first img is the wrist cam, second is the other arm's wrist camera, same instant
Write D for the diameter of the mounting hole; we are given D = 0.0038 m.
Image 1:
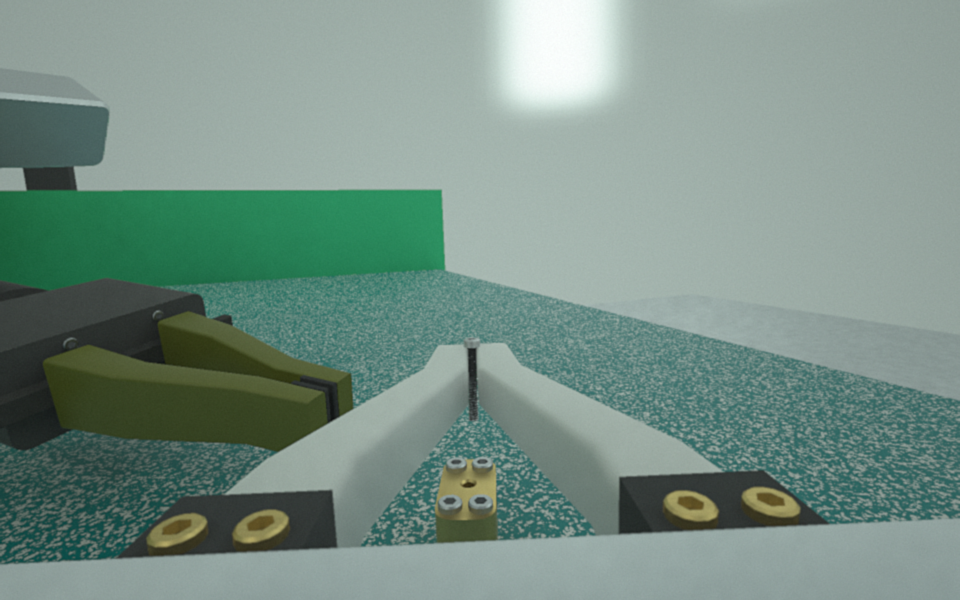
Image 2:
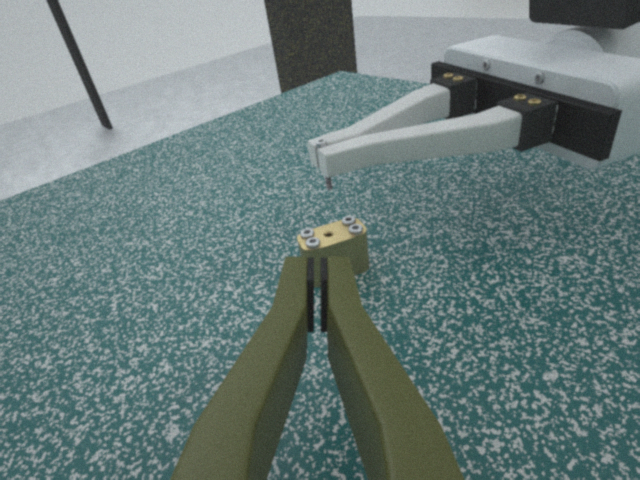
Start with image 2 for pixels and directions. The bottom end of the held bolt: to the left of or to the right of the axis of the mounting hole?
right
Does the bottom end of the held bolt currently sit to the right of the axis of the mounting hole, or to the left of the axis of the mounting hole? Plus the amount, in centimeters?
0.36 cm right
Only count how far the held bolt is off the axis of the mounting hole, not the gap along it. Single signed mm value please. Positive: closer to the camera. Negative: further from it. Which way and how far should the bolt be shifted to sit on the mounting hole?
3.7
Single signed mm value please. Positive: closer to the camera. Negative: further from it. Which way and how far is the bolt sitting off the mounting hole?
-3.7
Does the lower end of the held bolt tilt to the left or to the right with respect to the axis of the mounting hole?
right
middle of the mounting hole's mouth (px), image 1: [468, 483]
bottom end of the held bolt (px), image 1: [473, 420]
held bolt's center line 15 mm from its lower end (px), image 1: [472, 368]
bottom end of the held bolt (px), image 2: [329, 189]
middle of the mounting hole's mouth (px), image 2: [328, 234]
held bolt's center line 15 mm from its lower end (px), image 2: [324, 159]
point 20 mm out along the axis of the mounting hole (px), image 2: [323, 198]
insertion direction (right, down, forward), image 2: [0.14, 0.81, 0.58]
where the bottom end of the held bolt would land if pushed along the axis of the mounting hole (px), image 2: [335, 228]
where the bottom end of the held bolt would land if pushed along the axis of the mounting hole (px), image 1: [476, 491]
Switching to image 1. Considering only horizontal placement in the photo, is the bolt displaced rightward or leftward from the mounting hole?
It's displaced rightward.
